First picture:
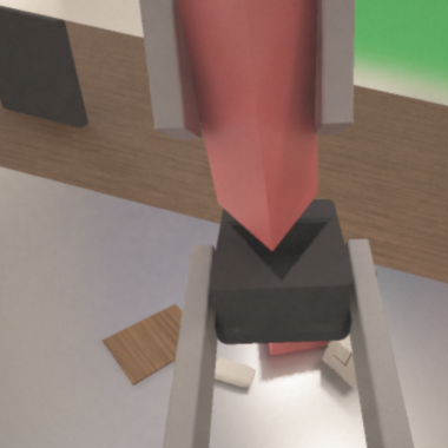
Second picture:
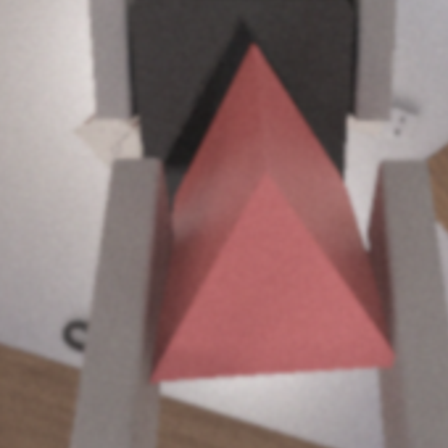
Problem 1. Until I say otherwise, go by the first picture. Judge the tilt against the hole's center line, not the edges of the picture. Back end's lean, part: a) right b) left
b
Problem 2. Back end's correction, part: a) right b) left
a
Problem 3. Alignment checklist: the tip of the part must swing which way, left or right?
left
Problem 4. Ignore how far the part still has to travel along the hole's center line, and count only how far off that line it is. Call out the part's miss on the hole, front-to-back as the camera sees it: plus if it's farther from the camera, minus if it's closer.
+2 mm
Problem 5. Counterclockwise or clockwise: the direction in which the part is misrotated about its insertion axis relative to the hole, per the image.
counterclockwise
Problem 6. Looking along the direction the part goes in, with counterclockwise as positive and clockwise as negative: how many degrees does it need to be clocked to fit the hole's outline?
-3°
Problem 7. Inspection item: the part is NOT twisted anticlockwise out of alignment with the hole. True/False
False
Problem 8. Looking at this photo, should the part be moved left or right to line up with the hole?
It should be moved right.
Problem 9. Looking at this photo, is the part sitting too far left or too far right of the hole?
It's sitting too far left.
